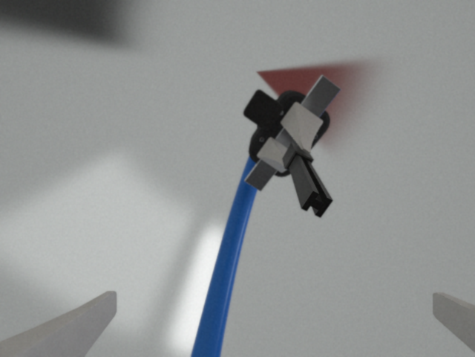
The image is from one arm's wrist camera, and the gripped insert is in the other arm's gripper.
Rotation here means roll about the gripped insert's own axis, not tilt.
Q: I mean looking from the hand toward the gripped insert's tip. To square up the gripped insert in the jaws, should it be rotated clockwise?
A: No
